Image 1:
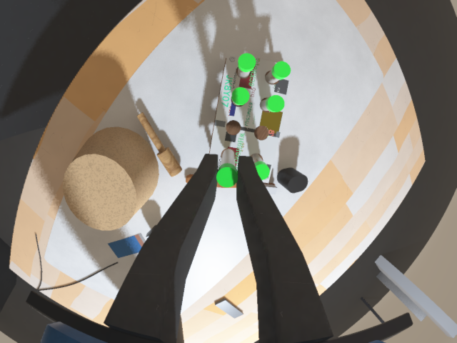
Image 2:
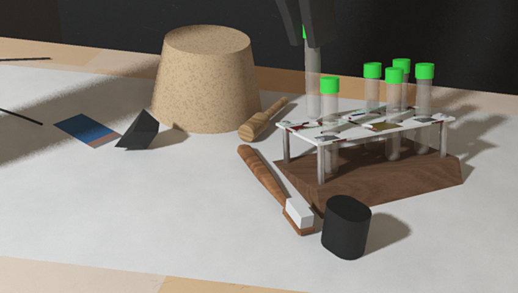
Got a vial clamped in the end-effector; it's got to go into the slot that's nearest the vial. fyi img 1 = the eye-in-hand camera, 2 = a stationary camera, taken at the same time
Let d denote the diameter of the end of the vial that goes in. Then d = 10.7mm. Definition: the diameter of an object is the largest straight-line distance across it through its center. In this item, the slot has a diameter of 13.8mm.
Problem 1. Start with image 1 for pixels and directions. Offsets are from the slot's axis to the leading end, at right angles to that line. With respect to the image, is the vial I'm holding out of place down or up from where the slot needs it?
up
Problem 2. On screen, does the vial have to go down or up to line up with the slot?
Down
